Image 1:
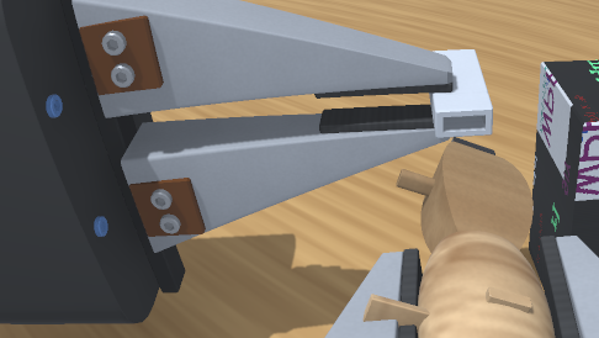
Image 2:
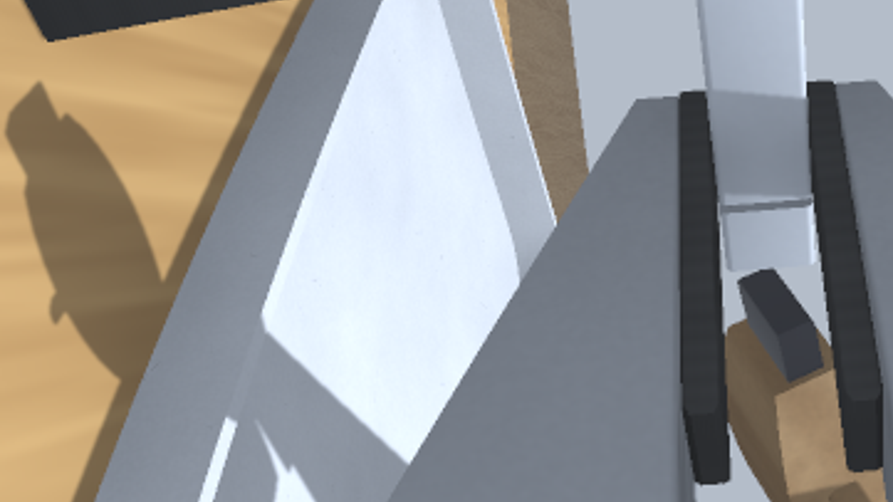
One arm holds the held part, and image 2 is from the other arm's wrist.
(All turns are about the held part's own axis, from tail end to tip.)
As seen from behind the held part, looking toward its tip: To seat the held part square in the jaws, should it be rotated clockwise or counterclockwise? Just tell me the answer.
counterclockwise
